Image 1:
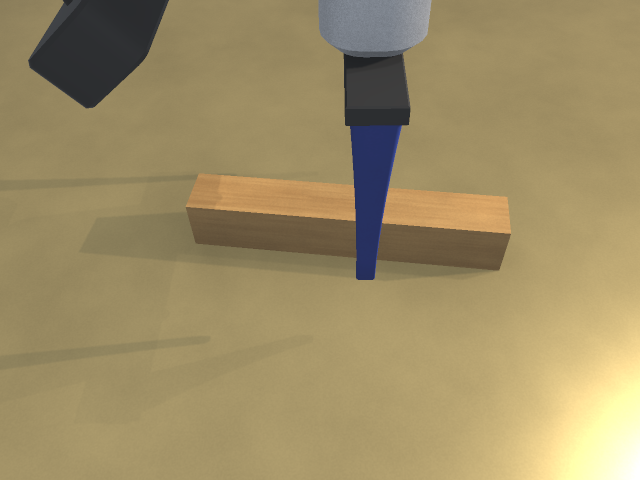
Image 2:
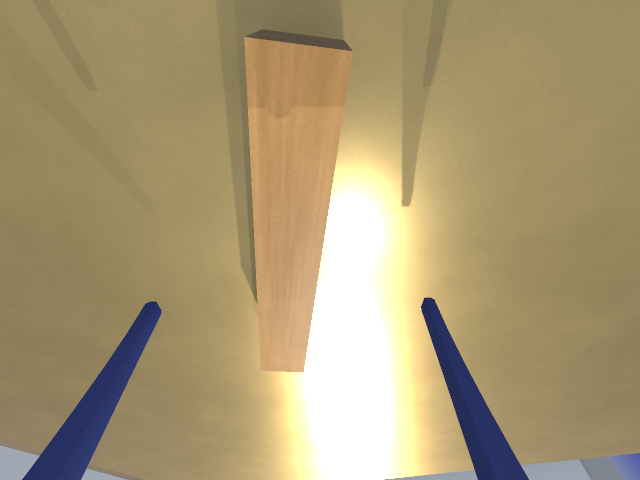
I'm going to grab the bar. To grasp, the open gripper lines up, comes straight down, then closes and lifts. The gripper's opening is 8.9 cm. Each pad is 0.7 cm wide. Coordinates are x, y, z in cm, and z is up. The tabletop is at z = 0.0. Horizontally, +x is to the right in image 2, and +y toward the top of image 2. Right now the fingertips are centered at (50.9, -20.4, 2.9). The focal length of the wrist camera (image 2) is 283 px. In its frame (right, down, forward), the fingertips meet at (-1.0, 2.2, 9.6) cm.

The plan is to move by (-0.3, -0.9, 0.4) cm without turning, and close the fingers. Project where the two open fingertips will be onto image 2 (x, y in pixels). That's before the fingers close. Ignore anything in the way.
(154, 331) and (410, 327)

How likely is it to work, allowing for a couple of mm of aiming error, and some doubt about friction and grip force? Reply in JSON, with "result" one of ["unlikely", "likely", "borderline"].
{"result": "unlikely"}

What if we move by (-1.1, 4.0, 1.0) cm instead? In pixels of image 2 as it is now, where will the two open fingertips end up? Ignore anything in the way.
(26, 233) and (429, 228)
